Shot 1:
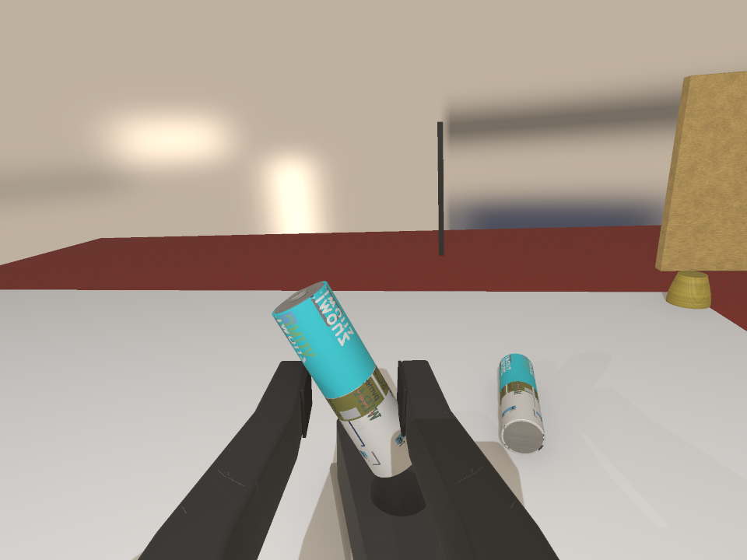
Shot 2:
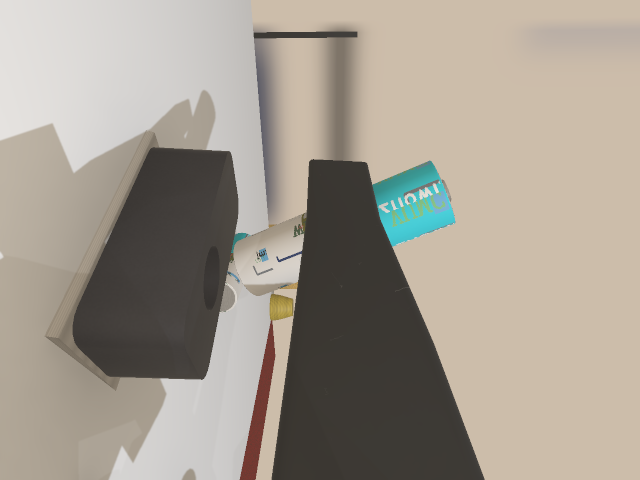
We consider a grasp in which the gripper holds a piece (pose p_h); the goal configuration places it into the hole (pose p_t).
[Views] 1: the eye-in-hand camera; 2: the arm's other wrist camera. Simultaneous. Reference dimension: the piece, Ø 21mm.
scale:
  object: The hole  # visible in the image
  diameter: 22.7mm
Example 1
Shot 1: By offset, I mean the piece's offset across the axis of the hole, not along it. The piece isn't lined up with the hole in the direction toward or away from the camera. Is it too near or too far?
Too far
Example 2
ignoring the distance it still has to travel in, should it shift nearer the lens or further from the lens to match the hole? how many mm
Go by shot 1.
nearer the lens, 4.1 mm
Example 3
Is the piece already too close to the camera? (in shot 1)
No
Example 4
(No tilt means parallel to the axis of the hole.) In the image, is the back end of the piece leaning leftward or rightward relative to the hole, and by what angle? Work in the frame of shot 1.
Leftward, 29°
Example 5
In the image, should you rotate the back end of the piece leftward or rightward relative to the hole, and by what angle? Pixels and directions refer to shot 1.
Rightward, 29°
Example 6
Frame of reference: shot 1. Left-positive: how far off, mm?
1.7 mm
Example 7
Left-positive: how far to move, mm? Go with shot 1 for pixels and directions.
-1.7 mm
